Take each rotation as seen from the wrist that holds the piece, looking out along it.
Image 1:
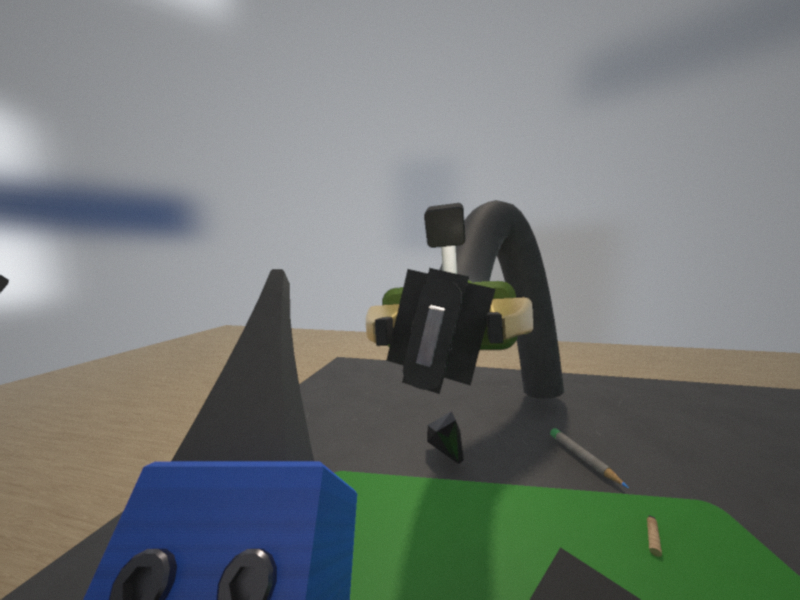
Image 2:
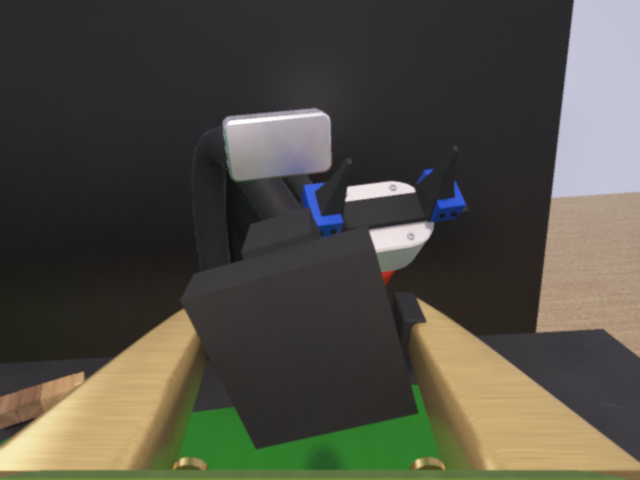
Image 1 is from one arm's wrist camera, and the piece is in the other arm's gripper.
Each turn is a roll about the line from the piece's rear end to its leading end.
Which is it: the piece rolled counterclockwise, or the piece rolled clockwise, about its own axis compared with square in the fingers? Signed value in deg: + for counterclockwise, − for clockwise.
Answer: 17
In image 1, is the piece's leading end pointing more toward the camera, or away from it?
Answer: Toward
